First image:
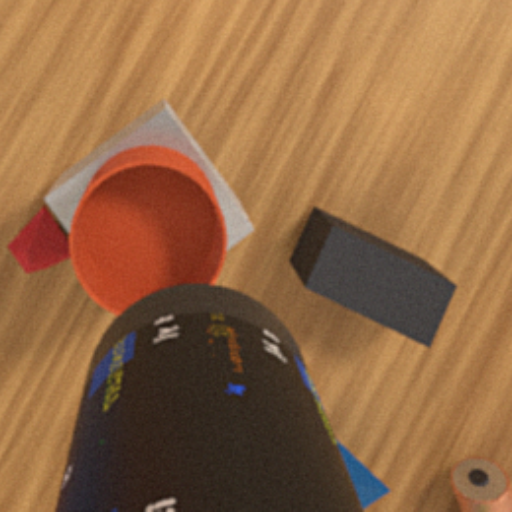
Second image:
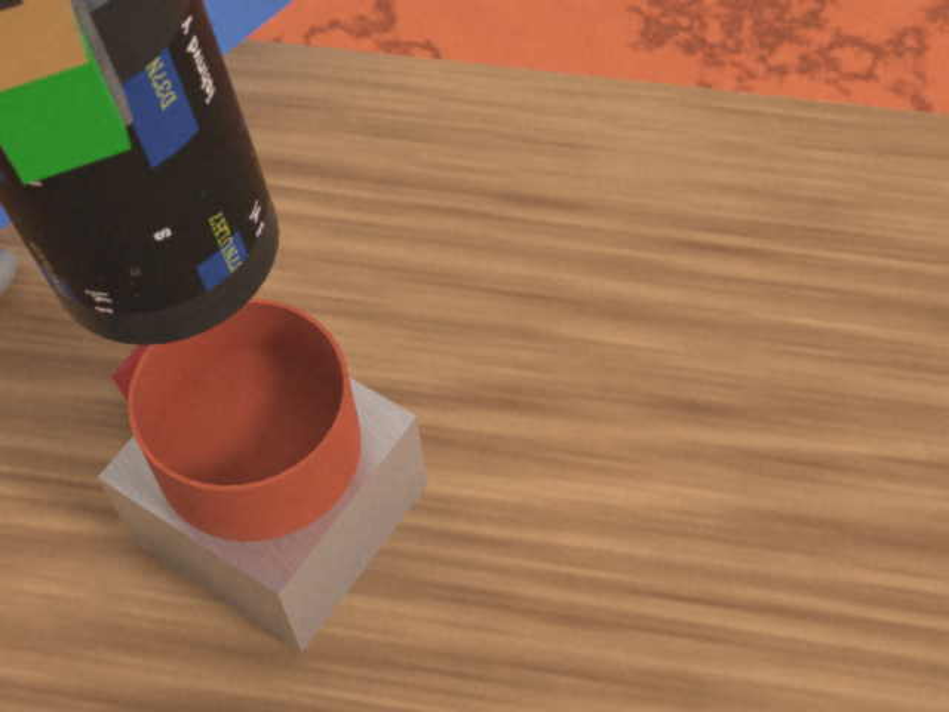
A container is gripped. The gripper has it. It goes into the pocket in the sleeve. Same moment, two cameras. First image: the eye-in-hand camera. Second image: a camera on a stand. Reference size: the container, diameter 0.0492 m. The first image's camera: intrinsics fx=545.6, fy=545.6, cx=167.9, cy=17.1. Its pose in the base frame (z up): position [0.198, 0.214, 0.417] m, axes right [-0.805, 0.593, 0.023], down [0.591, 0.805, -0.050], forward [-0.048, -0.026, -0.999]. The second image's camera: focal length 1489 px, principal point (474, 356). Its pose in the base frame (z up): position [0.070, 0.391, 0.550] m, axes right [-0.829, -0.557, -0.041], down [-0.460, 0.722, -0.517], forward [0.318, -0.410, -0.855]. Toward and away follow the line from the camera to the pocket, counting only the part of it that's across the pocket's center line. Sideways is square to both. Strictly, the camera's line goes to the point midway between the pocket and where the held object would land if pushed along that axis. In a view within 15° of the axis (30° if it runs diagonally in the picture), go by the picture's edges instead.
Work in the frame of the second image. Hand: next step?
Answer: Tilt the container's back end 3° right, pivoting on its leading end. Move the container 4 mm right and 12 mm away from the camera. Then guide it straight in.
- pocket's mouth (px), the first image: (148, 240)
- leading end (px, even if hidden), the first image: (196, 389)
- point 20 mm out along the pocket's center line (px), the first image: (147, 262)
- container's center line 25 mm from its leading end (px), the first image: (204, 486)
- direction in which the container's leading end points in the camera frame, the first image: [0.00, 0.00, 1.00]
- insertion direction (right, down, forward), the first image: [-0.02, 0.05, 1.00]
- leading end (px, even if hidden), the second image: (167, 252)
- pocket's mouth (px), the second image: (238, 390)
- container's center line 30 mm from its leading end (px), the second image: (126, 163)
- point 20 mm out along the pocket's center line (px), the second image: (224, 351)
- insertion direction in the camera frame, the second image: [0.04, 0.52, 0.85]
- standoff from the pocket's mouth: 81 mm
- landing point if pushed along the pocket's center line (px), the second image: (235, 432)
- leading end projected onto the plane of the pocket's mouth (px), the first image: (180, 251)
